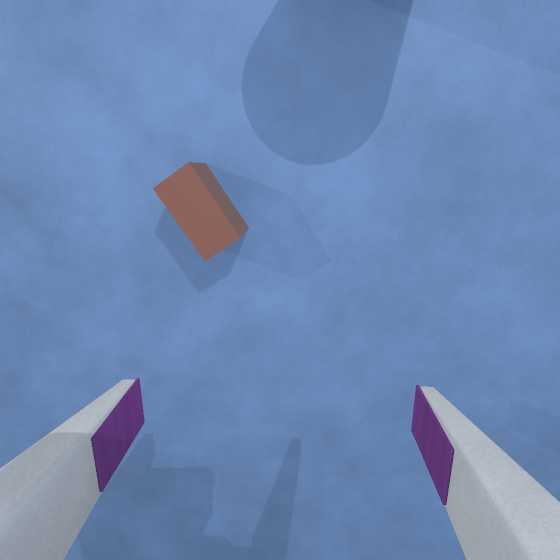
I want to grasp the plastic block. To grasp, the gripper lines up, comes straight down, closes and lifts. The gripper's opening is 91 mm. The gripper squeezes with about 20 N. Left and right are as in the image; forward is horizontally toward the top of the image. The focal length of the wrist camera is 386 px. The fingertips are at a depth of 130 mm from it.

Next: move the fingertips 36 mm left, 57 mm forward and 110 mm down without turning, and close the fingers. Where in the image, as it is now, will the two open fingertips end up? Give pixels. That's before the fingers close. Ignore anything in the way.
(145, 203) and (304, 203)

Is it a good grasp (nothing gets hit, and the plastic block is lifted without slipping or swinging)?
Yes.

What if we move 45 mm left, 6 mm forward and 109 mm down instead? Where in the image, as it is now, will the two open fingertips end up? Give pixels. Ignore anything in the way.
(138, 287) and (287, 289)

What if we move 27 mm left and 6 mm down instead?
(75, 388) and (330, 395)

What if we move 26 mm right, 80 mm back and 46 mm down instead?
(244, 487) and (425, 494)
